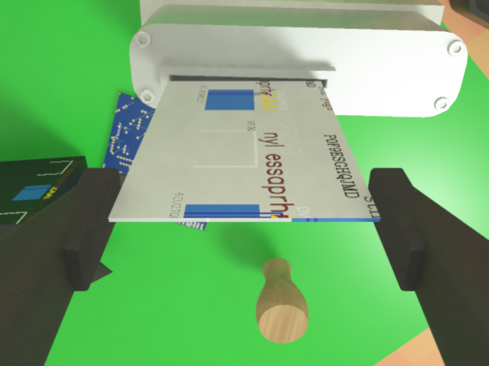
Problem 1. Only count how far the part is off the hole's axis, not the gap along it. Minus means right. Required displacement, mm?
-1 mm
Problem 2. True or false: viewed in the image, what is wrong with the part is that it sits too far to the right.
False
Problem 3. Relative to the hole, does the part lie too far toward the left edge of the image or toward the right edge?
It lies too far toward the left edge.
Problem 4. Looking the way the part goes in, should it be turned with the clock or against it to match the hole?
With it
